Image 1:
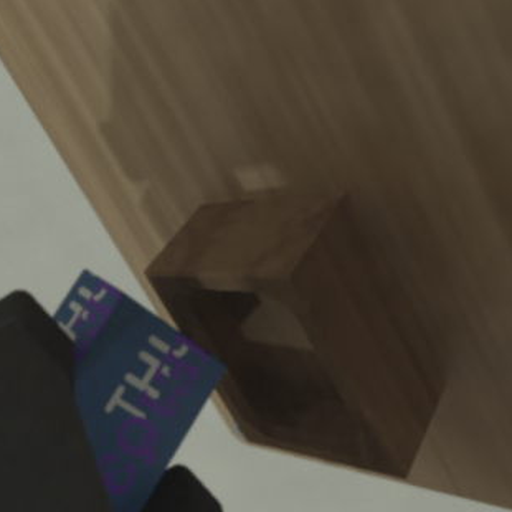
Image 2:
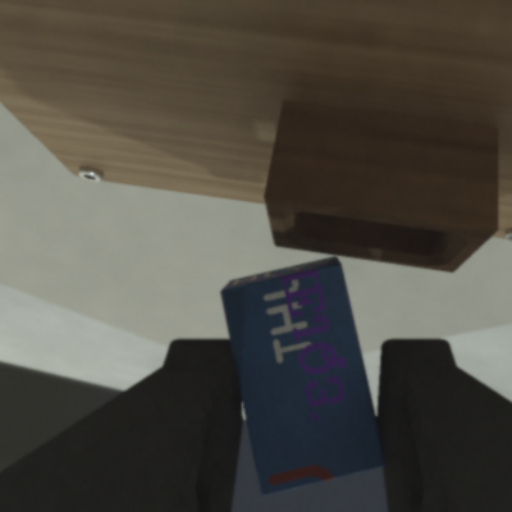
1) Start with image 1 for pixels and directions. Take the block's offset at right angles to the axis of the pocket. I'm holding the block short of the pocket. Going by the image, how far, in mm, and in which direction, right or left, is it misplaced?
12.3 mm, left

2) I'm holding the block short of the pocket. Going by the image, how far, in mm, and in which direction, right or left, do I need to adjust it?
12.3 mm, right

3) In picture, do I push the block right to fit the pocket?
Yes

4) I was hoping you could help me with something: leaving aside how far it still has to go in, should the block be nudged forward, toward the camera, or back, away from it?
back

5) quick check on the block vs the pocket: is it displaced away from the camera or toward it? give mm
toward the camera, 2.3 mm

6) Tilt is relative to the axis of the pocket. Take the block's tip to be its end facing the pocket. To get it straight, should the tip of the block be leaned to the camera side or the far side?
Lean it 29° to the far side.

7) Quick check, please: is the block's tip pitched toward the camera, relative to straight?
Yes

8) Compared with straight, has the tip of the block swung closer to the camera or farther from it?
closer
